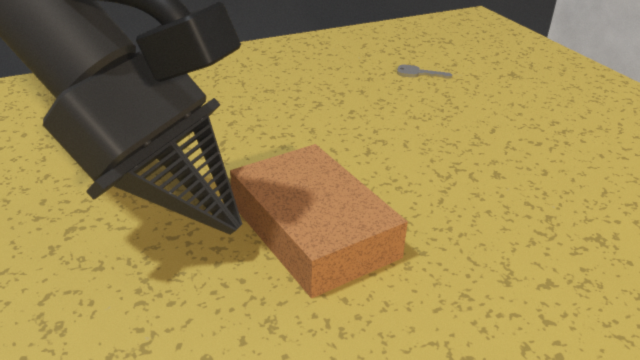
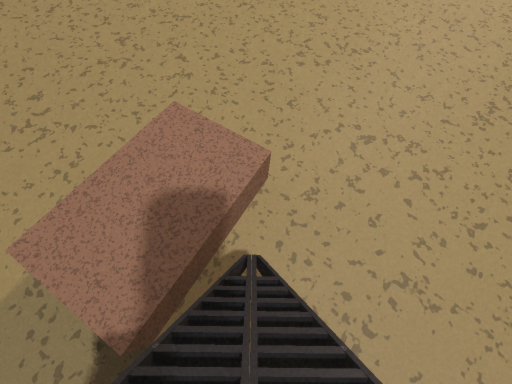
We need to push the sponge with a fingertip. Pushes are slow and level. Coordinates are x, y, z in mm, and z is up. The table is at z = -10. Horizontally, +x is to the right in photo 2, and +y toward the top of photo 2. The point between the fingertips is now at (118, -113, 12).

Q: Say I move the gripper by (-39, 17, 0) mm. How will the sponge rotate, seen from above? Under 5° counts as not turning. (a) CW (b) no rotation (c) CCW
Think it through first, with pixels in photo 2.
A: The push goes from (251, 260) to (163, 219).
In photo 2, it goes mostly left.
The center of mass is at (165, 206). Projected to the push's height, it's at (158, 199).
The push's line passes below the center of mass.
Pushing left, below the center of mass, turns it clockwise.
Answer: a
